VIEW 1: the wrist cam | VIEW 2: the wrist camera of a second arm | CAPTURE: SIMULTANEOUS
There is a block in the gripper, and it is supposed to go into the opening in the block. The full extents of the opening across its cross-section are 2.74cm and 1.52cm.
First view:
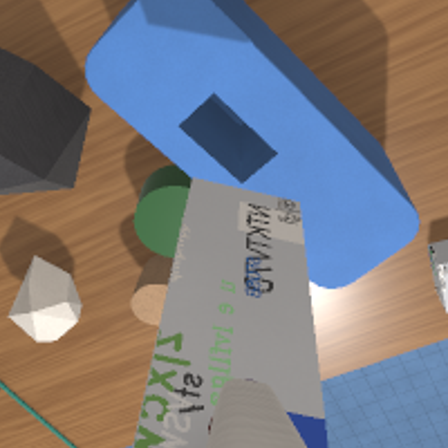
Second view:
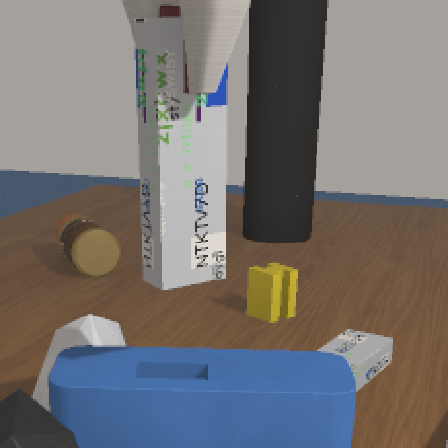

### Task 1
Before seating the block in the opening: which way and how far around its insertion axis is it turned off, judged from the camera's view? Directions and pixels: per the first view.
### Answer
counterclockwise 32°
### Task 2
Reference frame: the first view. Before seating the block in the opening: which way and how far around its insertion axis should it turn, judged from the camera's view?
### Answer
clockwise 32°
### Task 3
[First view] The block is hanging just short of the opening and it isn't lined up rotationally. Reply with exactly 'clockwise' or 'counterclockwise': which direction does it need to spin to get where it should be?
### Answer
clockwise
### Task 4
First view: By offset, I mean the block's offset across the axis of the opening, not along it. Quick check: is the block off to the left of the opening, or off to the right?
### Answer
It's off to the right.
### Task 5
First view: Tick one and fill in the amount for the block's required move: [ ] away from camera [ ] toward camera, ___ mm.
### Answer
Toward camera, 2.7 mm
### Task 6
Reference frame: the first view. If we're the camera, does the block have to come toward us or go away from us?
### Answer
toward us
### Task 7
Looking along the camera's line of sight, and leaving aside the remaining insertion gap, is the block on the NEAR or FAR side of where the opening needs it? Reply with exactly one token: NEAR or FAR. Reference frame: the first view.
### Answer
FAR
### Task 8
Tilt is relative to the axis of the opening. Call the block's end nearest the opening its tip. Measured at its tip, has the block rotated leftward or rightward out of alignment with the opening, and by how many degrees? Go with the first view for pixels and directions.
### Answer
Rightward, 2°
